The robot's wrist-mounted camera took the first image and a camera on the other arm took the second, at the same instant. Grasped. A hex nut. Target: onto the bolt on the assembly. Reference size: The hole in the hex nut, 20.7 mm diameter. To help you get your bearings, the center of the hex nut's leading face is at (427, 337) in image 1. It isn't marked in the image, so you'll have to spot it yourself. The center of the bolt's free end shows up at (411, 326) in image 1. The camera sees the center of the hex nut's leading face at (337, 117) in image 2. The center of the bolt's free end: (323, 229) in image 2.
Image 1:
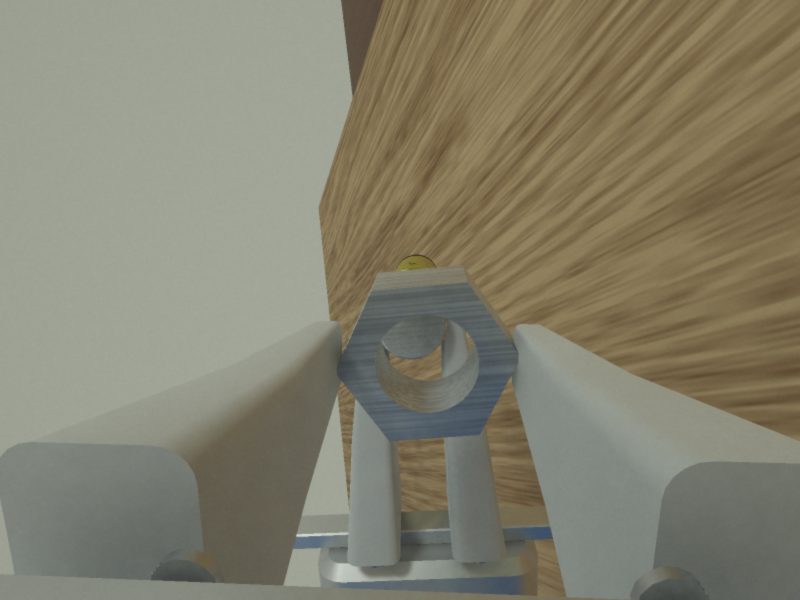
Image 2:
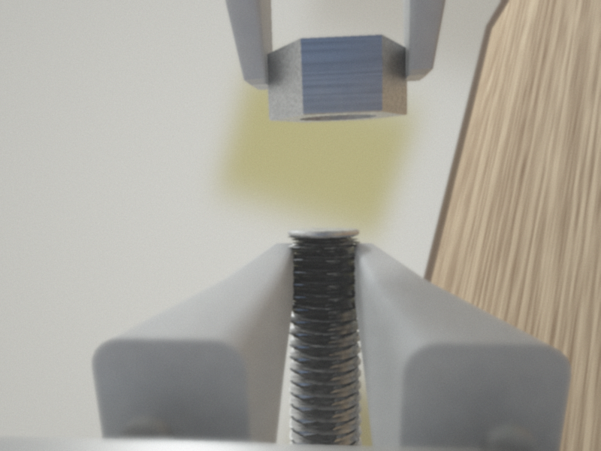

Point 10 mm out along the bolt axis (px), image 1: (410, 332)
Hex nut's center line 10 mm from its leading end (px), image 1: (427, 352)
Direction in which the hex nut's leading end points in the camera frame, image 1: [0.06, -0.25, 0.97]
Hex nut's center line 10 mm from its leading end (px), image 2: (337, 79)
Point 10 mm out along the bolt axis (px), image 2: (323, 191)
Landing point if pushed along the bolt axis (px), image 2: (338, 228)
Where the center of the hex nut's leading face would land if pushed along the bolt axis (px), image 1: (426, 317)

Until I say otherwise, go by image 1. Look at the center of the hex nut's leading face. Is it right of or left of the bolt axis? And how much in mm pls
4 mm right

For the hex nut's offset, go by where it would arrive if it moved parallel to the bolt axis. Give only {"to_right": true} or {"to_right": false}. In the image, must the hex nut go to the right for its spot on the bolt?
{"to_right": false}

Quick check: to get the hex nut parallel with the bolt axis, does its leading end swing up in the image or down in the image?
Down

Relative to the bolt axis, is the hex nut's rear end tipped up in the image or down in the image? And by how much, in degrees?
7.3° down

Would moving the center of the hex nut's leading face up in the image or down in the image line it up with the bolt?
Down

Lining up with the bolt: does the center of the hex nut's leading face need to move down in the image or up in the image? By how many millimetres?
3 mm down

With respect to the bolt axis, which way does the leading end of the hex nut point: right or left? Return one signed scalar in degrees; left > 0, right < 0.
-0.7

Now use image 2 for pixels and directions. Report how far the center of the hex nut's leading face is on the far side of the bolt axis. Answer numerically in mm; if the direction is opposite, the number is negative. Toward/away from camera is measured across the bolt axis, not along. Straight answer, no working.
2

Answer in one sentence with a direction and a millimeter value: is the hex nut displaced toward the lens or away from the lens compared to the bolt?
It is displaced 2 mm away from the lens.
